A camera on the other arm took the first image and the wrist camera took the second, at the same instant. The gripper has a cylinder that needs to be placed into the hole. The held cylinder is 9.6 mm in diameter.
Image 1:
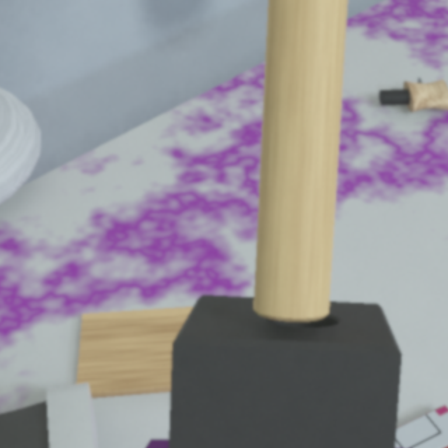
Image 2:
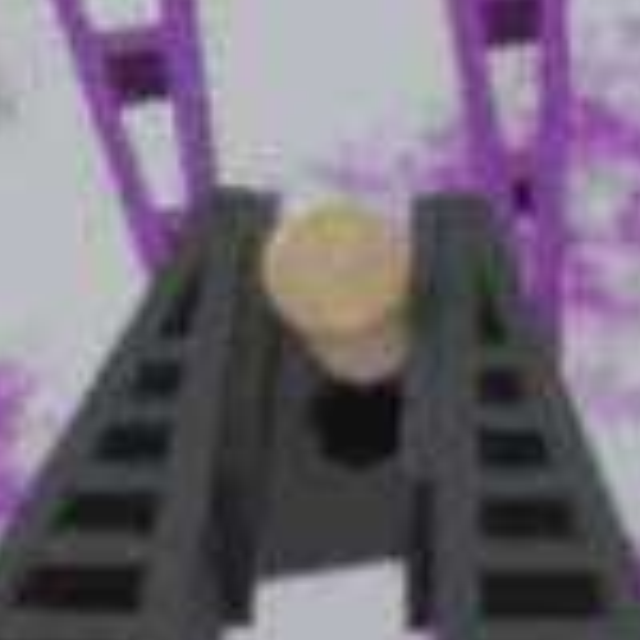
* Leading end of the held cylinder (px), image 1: [291, 314]
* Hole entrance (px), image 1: [302, 318]
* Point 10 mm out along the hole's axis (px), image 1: [306, 246]
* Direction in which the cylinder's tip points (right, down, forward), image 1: [-0.07, 0.99, 0.15]
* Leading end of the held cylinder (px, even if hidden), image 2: [362, 329]
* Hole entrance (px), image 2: [360, 418]
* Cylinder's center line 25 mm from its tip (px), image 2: [355, 312]
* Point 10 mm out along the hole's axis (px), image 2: [357, 415]
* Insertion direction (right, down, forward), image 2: [-0.01, 0.05, 1.00]
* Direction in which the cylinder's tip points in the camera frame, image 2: [-0.01, 0.05, 1.00]
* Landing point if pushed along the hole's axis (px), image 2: [363, 331]
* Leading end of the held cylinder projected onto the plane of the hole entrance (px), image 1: [290, 331]
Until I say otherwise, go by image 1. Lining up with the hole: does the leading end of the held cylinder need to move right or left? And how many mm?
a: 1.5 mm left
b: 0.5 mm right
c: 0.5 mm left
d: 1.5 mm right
d
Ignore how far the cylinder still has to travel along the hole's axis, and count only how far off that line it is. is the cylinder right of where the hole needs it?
no
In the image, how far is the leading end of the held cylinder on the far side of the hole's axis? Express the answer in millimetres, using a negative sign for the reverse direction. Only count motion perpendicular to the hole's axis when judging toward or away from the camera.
-8.2
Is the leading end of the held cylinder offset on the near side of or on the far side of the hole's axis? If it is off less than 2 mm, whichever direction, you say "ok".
Near side
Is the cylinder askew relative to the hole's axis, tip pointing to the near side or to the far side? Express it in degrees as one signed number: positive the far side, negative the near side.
0
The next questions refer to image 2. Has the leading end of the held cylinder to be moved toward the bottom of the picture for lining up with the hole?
Yes
